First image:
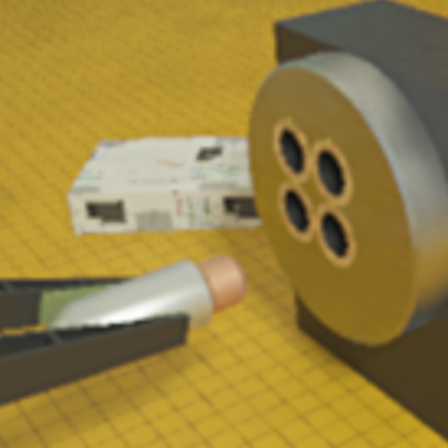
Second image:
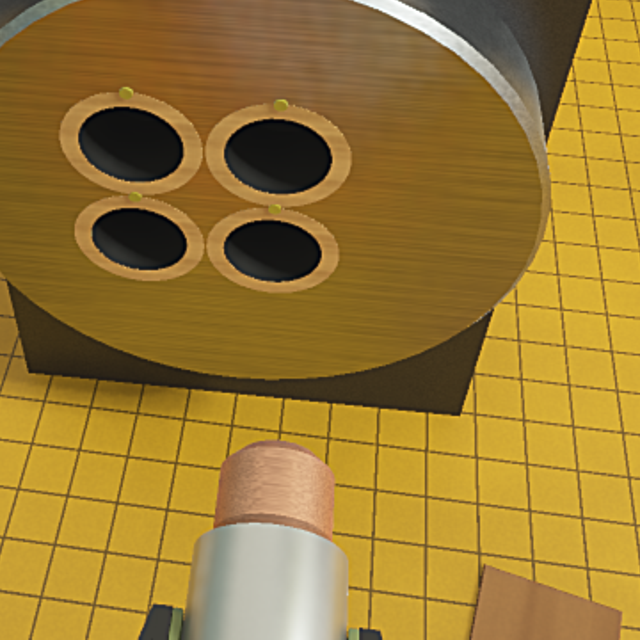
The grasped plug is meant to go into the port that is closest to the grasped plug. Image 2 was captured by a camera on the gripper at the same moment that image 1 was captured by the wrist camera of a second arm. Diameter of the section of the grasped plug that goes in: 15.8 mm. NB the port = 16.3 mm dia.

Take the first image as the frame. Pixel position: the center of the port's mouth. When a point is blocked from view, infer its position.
(334, 234)
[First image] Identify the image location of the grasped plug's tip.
(237, 276)
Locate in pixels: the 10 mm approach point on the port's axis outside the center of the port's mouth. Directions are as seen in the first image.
(308, 245)
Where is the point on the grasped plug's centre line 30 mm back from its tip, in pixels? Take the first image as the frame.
(143, 313)
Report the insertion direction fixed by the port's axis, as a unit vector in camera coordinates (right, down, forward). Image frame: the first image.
[0.75, -0.27, 0.61]
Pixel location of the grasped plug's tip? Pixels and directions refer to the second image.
(278, 460)
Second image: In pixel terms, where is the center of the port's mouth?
(272, 251)
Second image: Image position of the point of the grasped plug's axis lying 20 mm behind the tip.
(266, 605)
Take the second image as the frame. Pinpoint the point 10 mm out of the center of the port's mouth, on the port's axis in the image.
(267, 300)
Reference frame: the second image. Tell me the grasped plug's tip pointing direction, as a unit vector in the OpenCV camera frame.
[0.12, -0.71, 0.69]
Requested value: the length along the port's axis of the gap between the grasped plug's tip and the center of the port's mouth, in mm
38.1 mm
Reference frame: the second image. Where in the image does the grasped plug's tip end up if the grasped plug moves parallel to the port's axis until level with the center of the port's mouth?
(295, 248)
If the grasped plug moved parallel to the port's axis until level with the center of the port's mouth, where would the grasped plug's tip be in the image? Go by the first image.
(341, 235)
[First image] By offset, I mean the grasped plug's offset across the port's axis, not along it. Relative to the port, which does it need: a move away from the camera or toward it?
away
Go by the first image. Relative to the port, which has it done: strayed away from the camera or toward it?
toward
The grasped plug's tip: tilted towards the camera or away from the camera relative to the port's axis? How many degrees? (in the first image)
0.0 degrees
